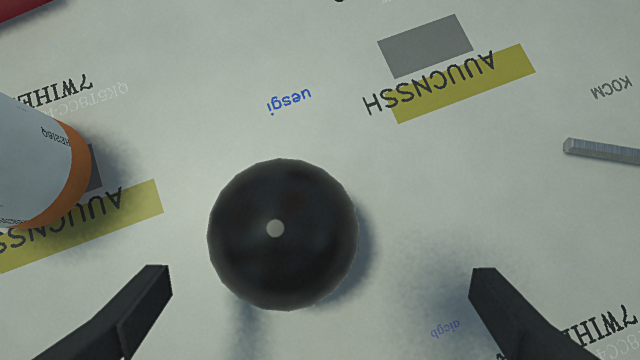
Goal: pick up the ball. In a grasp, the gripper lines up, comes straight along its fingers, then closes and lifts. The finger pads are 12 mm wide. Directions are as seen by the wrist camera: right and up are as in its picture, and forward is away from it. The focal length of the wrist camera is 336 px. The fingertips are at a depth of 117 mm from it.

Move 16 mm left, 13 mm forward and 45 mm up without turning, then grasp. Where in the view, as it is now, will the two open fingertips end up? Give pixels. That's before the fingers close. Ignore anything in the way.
(144, 153) and (413, 155)

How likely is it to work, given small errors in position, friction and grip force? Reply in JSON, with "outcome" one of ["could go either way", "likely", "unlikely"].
{"outcome": "unlikely"}
